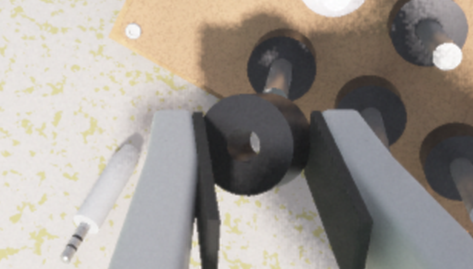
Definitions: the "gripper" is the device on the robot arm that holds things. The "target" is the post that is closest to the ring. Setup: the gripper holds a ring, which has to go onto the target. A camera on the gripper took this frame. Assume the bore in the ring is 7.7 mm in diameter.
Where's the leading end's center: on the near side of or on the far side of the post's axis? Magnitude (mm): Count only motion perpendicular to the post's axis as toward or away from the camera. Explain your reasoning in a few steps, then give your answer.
Leading end at (265, 140), post at (274, 99)
Gap along the axis ≈ 37.7 mm
Pushed straight on, it lands at (275, 97)
Its miss has a component of 2.4 px to the near side
Scale that way ≈ 3.4 px/mm
Offset = 2.4 / 3.4 = 0.7 mm
Final answer: 0.7 mm to the near side
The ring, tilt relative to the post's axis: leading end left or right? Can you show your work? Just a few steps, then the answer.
Leading end at (265, 140)
10 mm back along its center line: (250, 143)
If it were straight, that would be at (262, 154)
The difference has a component of 14.0 px left
At about 4.52 px/mm, that's 14.0 / 4.52 = 3.1 mm
Its tail end leans asin(3.1 / 10) = 18° that way, so its leading end points right
Final answer: Right
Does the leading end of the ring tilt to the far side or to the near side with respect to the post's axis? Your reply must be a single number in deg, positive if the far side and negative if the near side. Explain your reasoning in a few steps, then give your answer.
Leading end at (265, 140)
10 mm back along its center line: (250, 143)
If it were straight, that would be at (262, 154)
The difference has a component of 7.0 px to the near side
At about 4.19 px/mm, that's 7.0 / 4.19 = 1.7 mm
Its tail end leans asin(1.7 / 10) = 10° that way, so its leading end points to the far side
Final answer: +10
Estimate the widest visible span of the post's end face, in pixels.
25
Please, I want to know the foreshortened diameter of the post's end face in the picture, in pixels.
24
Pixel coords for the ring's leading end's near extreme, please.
(278, 94)
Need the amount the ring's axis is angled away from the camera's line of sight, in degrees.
20
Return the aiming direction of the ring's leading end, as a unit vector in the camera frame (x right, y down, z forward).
[0.49, -0.05, 0.87]
